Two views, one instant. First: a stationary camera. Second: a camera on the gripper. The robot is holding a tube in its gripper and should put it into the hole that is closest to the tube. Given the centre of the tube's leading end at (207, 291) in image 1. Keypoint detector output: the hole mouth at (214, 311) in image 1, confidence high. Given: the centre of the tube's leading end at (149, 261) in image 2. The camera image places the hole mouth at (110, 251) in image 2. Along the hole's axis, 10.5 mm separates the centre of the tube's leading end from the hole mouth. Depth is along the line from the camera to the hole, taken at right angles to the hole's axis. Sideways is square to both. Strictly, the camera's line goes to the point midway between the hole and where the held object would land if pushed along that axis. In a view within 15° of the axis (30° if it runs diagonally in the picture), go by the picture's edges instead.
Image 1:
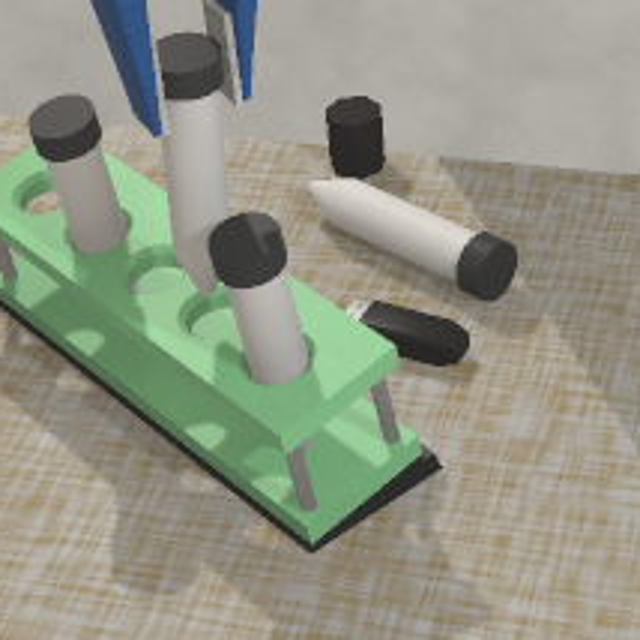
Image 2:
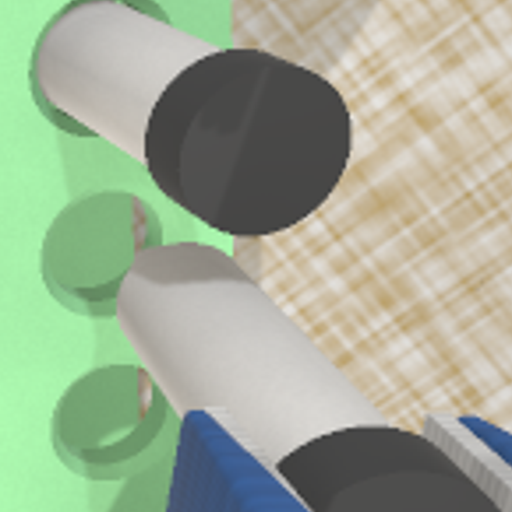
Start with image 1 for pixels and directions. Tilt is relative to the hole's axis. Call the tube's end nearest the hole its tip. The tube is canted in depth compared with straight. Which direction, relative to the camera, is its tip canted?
Toward the camera

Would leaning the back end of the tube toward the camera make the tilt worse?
No

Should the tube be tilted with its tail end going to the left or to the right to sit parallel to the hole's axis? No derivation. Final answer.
Left

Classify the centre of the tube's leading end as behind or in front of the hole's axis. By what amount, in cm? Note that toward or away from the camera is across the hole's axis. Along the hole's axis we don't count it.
In front, 0.25 cm

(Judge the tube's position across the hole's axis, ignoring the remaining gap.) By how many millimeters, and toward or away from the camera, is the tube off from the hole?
2.5 mm toward the camera.

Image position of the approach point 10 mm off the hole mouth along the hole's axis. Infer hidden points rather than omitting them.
(207, 287)

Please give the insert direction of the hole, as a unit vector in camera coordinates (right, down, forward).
[0.20, 0.82, 0.54]

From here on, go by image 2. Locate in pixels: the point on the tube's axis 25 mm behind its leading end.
(202, 327)

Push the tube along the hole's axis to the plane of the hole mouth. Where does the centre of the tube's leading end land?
(119, 237)

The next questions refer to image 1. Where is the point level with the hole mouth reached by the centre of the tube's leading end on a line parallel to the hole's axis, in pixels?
(215, 317)
